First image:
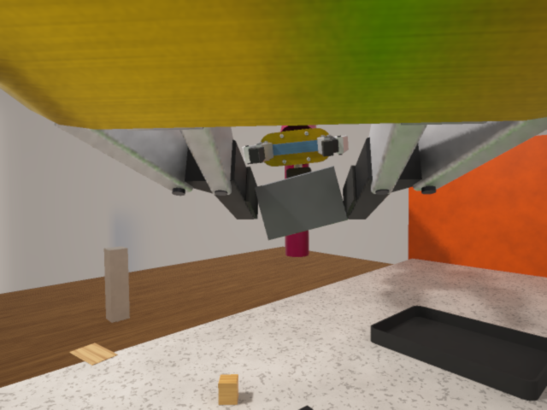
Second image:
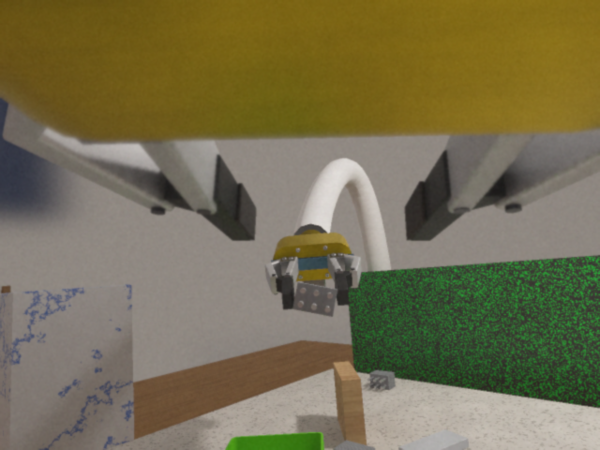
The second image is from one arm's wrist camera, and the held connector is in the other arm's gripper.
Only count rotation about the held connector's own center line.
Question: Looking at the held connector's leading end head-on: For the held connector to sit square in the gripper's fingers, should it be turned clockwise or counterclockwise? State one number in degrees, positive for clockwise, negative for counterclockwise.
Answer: -14.7

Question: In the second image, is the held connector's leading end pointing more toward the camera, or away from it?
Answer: toward
